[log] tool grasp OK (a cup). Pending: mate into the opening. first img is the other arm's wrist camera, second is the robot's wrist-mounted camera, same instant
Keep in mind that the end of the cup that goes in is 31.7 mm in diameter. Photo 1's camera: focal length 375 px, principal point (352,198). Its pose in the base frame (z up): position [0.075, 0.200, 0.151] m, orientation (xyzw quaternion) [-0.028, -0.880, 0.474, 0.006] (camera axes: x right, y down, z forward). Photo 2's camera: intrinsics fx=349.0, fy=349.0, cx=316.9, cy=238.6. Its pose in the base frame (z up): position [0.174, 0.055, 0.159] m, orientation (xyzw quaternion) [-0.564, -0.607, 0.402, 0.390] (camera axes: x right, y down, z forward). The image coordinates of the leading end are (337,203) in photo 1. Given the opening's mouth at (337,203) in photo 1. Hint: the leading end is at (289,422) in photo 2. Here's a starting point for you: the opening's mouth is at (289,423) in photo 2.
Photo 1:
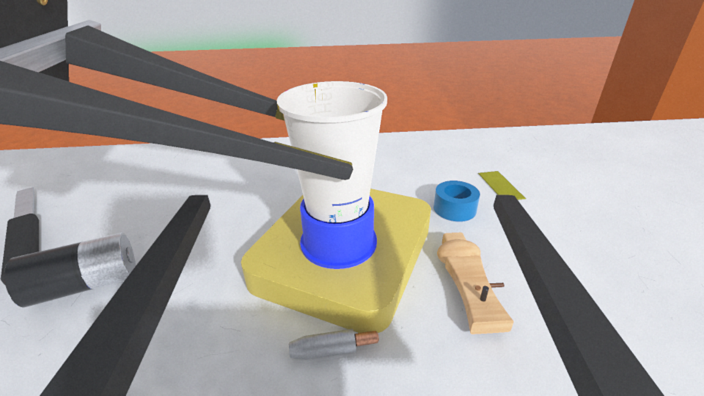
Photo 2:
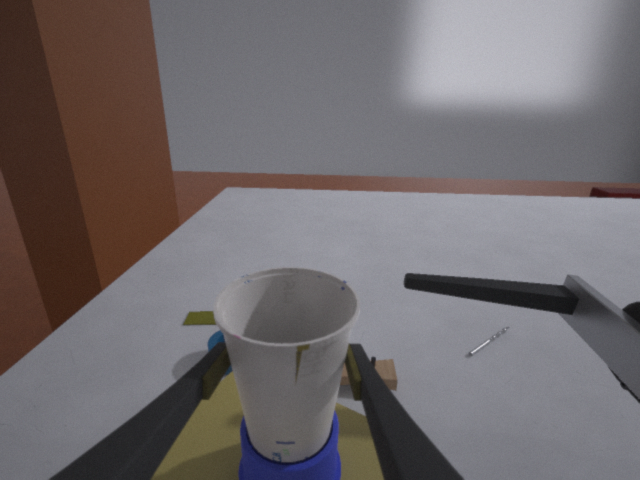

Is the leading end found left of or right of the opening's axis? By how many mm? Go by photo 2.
0 mm
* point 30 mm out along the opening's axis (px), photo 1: (334,151)
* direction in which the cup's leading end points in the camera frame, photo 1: [0.02, 0.84, 0.55]
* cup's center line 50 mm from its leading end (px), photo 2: (288,313)
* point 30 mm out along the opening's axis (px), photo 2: (288,361)
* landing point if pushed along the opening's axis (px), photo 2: (289,423)
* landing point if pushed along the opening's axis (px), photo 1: (337,203)
